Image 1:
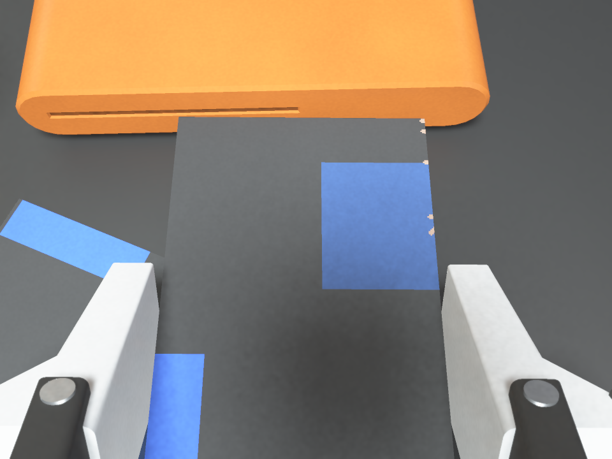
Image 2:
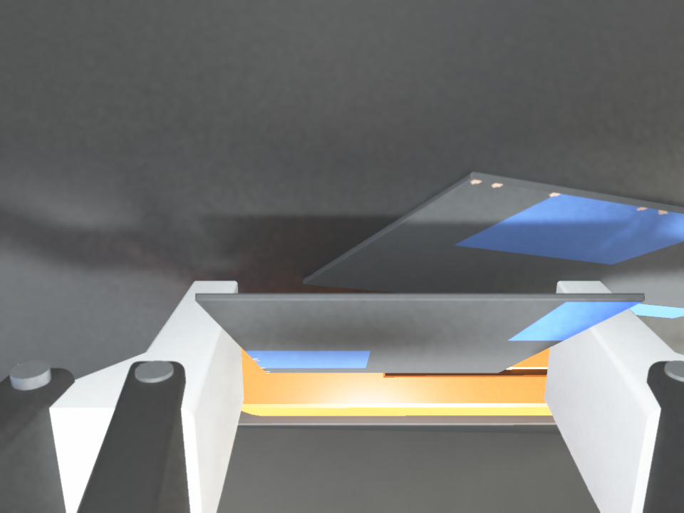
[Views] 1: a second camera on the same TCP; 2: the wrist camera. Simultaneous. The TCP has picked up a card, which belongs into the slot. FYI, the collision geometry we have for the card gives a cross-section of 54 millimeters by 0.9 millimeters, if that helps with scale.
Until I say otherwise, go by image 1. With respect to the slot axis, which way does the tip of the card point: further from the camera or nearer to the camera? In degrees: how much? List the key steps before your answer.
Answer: If it were straight, the card would be seen about 56° from end-on
It's seen about 56° from end-on
Its rear end leans 56 - 56 = 0°
Final answer: 0°

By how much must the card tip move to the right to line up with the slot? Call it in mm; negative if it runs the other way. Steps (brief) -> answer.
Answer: Tip at (301, 118), slot at (174, 112)
Gap along the axis ≈ 2.1 mm
Pushed straight in, it lands at (301, 110)
Its miss has a component of 126.8 px to the right
Scale that way ≈ 4.55 px/mm
Offset = 126.8 / 4.55 = 27.9 mm
Final answer: -27.9

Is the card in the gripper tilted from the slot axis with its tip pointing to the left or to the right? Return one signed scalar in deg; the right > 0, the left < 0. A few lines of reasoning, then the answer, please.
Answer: Tip at (301, 118)
50 mm back along its center line: (300, 340)
If it were straight, that would be at (309, 340)
The difference has a component of 9.5 px to the left
At about 5.27 px/mm, that's 9.5 / 5.27 = 1.8 mm
Its rear end leans asin(1.8 / 50) = 2° that way, so its tip points to the right
Final answer: 2
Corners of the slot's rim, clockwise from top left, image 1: (53, 113), (293, 108), (294, 111), (55, 117)
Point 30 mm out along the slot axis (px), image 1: (167, 237)
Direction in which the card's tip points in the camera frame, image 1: [0.00, -0.91, 0.42]
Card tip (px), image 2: (382, 371)
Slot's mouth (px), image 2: (501, 372)
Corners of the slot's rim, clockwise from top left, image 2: (388, 369), (614, 368), (614, 374), (388, 375)
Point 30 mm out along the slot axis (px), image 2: (527, 355)
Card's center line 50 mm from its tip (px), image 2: (397, 340)
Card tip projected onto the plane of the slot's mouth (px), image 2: (381, 372)

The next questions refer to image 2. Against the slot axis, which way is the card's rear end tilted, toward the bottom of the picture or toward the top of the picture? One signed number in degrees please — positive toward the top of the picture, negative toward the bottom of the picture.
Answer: 0
